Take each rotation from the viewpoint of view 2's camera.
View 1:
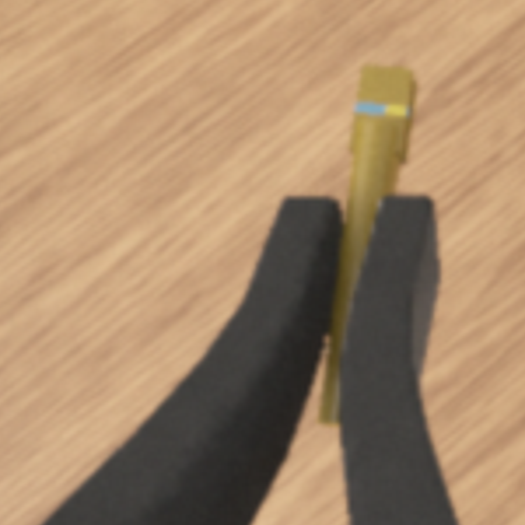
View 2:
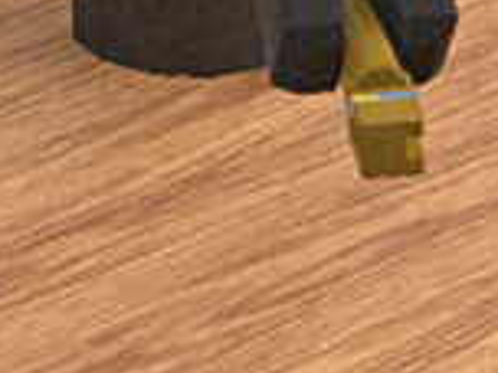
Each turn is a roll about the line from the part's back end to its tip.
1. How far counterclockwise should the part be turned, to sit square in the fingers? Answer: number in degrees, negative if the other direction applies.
-2
